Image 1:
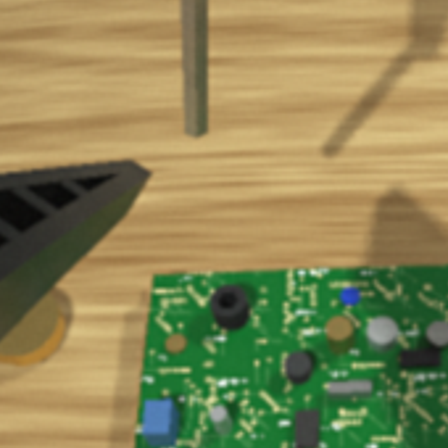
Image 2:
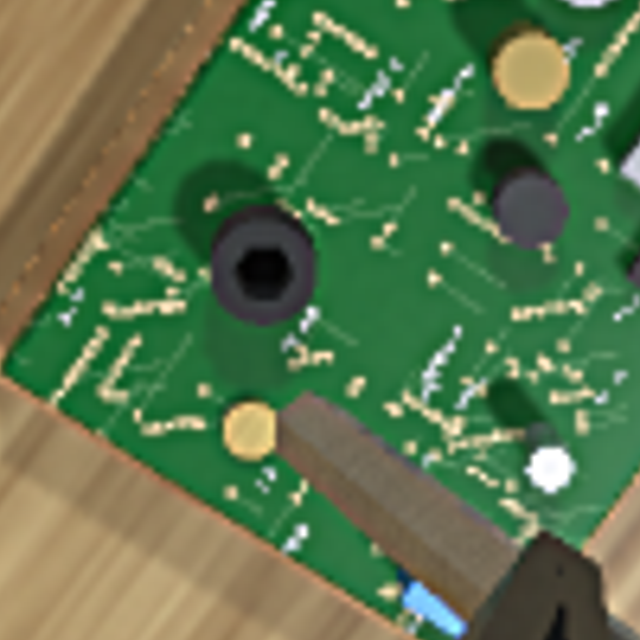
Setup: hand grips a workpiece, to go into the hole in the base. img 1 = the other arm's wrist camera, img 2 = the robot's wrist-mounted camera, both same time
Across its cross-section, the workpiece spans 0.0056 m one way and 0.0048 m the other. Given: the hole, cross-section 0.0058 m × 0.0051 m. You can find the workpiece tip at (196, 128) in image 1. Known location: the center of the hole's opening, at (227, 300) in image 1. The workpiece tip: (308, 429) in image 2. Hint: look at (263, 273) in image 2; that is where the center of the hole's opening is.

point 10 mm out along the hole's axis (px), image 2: (264, 297)
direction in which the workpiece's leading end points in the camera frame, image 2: [-0.29, -0.21, 0.93]
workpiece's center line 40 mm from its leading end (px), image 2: (459, 555)

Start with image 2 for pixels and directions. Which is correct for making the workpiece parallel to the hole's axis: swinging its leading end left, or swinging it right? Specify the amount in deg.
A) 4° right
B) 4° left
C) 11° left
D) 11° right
D

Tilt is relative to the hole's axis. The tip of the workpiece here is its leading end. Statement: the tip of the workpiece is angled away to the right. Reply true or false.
false

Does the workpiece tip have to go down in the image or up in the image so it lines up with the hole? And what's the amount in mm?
down, 4.0 mm
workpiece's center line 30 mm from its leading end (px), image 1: (194, 34)

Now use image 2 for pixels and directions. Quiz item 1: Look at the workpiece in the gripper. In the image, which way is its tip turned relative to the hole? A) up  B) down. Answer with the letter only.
B

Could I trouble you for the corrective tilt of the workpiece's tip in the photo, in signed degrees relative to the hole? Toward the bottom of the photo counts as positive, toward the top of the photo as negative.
-5°
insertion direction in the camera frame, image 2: [-0.10, -0.31, 0.95]
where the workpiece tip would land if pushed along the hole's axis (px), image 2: (290, 230)

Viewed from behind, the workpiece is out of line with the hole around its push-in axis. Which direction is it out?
Clockwise
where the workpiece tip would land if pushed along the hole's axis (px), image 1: (245, 299)
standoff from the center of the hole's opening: 67.5 mm
